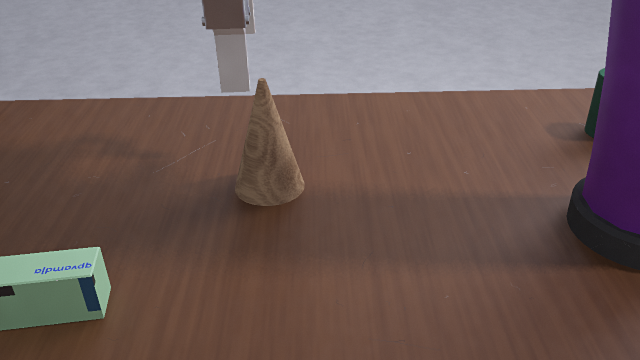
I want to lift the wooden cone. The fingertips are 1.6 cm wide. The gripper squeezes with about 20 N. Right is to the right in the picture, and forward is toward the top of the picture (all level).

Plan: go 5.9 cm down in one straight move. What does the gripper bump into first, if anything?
Nothing
